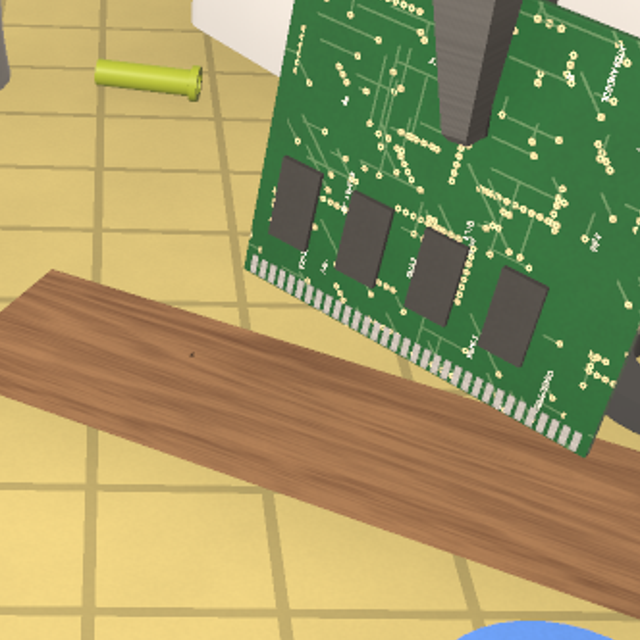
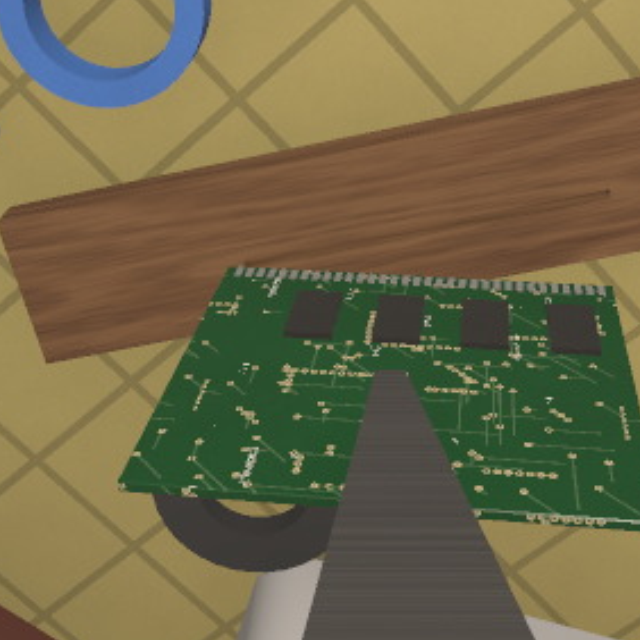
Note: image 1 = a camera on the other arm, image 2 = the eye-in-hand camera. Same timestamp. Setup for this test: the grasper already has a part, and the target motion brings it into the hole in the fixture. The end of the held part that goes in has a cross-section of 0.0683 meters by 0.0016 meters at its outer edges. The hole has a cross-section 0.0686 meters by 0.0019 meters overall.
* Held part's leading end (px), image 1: [405, 356]
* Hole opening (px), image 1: [372, 411]
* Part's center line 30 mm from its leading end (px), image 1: [450, 201]
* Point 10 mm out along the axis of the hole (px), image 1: [380, 362]
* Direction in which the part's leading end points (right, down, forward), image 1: [-0.13, 0.77, 0.63]
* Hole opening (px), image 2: [424, 230]
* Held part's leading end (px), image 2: [416, 279]
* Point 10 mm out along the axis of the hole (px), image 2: [426, 252]
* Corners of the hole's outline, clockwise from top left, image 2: [248, 260], [603, 190], [604, 200], [251, 269]
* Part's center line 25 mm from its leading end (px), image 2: [406, 349]
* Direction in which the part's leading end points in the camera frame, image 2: [0.12, -0.35, 0.93]
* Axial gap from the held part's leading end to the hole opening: 9.2 mm
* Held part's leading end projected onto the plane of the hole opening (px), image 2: [415, 258]
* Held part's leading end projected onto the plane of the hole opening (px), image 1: [397, 401]
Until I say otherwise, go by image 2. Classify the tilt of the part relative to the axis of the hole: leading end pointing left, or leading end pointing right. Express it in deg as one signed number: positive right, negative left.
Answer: 5.4
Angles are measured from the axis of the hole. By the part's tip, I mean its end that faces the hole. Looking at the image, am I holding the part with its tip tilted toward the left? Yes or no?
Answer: No
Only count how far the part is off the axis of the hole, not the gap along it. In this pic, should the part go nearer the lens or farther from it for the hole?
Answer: Nearer
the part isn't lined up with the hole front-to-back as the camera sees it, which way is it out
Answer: back, away from the camera
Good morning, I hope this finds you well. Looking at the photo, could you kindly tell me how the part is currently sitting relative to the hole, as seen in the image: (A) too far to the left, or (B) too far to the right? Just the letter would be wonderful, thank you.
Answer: A
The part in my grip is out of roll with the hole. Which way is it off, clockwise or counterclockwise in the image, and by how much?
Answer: Clockwise, by 12.8°.
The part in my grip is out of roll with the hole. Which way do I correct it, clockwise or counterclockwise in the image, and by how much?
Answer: Counterclockwise, by 12.8°.
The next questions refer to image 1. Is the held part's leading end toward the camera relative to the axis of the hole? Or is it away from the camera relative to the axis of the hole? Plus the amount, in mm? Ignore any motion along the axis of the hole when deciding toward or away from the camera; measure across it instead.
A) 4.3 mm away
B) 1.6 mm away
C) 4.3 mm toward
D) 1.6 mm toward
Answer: A
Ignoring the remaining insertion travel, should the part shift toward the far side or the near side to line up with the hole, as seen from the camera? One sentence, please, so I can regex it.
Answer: It should shift toward the near side.
